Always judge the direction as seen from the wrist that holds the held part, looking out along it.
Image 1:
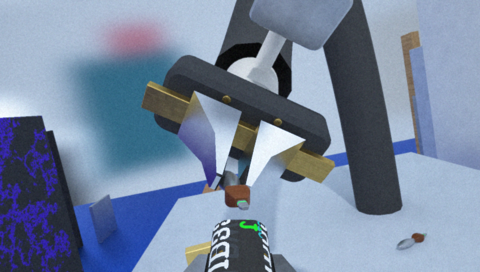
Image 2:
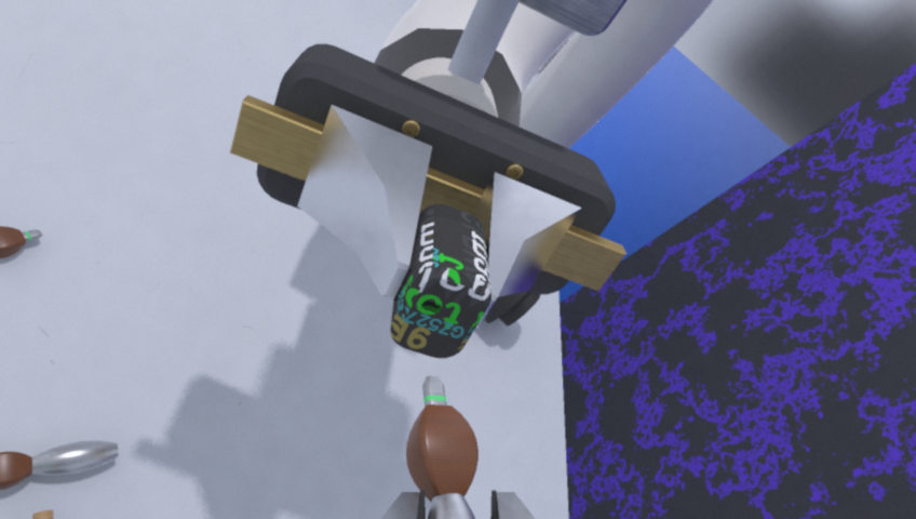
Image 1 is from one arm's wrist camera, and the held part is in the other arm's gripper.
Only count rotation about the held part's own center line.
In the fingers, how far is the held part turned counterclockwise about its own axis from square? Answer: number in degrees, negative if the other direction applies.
-24
